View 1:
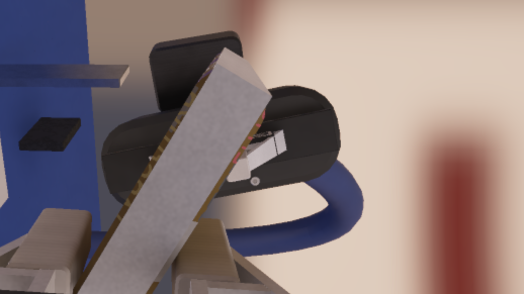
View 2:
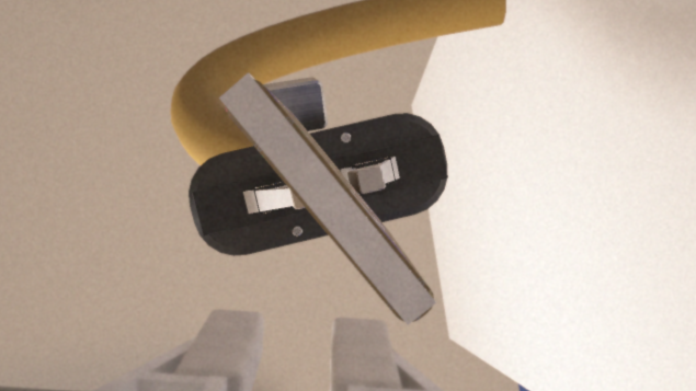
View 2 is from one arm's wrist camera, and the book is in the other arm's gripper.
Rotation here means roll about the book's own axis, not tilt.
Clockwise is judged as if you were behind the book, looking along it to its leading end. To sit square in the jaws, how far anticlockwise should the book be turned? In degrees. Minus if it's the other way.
27
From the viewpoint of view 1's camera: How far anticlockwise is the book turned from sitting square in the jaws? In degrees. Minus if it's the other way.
-27
